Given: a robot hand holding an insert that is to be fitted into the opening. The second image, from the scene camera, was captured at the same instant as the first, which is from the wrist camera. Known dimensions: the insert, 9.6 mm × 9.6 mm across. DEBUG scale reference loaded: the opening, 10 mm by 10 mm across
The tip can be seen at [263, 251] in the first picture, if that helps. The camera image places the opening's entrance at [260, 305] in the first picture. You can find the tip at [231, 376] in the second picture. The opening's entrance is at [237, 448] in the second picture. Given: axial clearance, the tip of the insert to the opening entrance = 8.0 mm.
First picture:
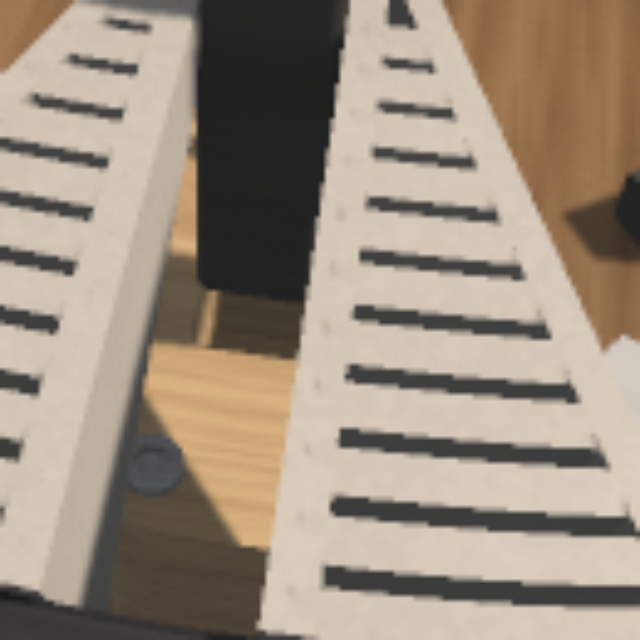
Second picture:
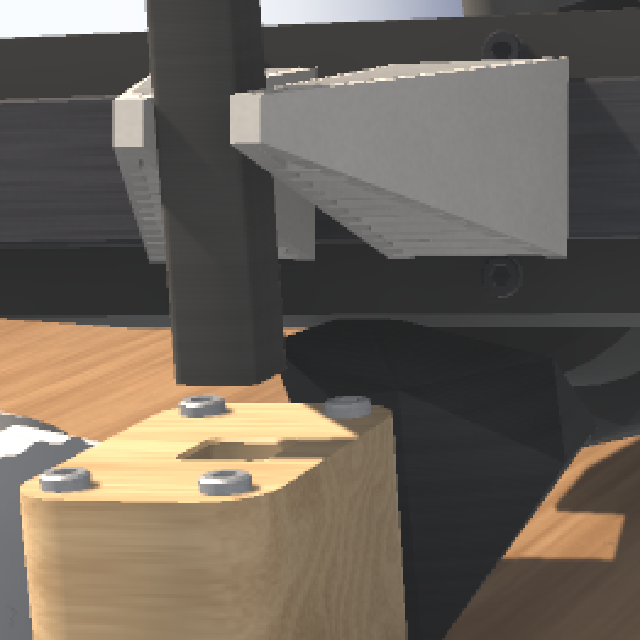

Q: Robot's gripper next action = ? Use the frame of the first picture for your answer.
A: It's lined up and straight, so slide it straight in.
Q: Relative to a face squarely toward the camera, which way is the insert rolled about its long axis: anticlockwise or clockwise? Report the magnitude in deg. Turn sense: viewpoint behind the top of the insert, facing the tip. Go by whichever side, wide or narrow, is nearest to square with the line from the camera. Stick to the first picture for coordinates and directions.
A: 5.6 degrees clockwise
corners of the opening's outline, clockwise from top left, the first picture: [213, 252], [324, 268], [311, 359], [193, 342]
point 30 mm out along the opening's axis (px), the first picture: [275, 62]
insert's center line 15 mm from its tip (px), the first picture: [270, 129]
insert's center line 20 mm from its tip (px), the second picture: [217, 190]
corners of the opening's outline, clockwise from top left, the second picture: [175, 458], [212, 438], [297, 439], [262, 460]
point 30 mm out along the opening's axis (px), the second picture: [215, 171]
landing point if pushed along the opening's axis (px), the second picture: [237, 448]
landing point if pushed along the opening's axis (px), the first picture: [260, 305]
